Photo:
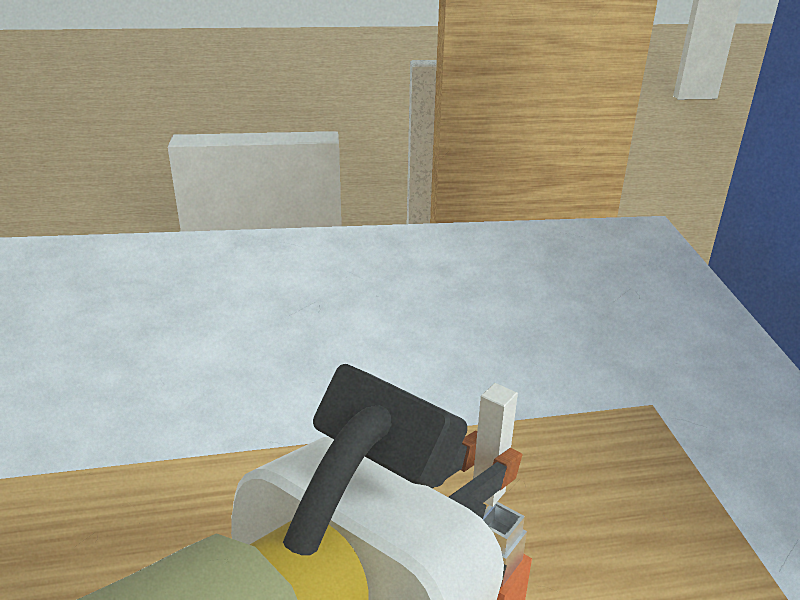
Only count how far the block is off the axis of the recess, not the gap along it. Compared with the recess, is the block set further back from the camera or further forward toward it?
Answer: Further back

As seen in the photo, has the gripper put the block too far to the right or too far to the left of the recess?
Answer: It has put it too far to the left.

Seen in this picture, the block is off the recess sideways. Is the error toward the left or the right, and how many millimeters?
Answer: Toward the left, 8.6 mm
